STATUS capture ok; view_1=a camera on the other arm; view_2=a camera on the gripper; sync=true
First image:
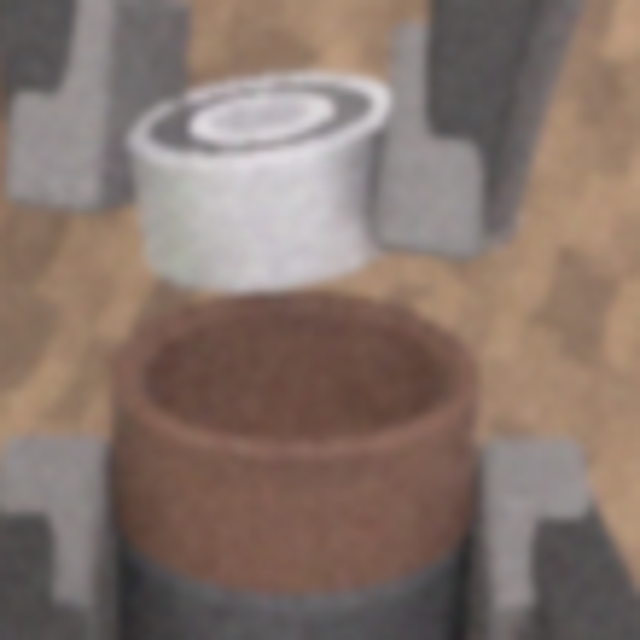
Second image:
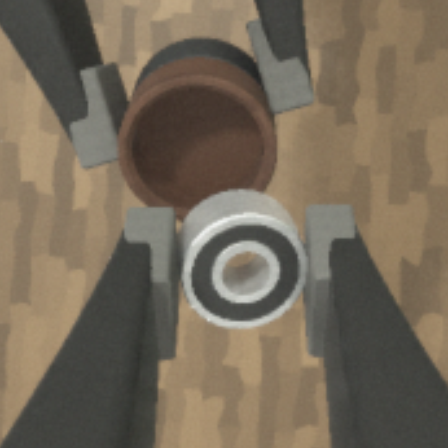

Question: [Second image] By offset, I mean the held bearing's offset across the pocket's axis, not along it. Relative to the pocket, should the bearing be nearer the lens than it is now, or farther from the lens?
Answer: Nearer
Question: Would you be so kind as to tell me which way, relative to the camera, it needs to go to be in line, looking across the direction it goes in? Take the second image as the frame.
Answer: Toward the camera
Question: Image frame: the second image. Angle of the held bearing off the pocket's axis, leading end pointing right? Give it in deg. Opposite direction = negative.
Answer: -8
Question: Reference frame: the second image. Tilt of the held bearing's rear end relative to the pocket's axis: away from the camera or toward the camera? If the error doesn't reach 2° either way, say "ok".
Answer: ok
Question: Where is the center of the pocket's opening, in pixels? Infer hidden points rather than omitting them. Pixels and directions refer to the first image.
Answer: [295, 362]
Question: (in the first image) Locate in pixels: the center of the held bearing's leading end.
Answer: [278, 237]
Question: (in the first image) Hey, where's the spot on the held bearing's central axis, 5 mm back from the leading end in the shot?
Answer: [269, 172]
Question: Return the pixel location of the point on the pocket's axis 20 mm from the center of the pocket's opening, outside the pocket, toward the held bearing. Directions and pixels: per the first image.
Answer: [298, 72]
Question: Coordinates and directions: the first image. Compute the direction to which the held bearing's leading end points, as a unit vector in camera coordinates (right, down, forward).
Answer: [0.12, 0.91, 0.40]
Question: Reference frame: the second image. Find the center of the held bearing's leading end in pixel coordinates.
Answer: [236, 245]
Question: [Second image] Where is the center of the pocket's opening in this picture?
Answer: [197, 152]
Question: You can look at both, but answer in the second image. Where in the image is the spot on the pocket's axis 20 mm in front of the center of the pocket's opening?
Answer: [191, 208]
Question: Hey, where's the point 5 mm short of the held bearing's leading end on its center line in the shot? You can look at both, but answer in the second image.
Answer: [241, 260]
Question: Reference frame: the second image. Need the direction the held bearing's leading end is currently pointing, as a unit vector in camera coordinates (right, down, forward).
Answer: [-0.21, -0.36, 0.91]
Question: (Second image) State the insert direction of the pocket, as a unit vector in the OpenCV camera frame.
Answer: [-0.07, -0.37, 0.92]
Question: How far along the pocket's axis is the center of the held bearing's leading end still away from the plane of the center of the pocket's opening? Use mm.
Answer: 2.3 mm
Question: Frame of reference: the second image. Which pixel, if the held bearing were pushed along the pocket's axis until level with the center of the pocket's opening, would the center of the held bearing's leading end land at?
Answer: [236, 238]
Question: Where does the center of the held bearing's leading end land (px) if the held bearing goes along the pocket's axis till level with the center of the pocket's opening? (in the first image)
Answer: [278, 267]
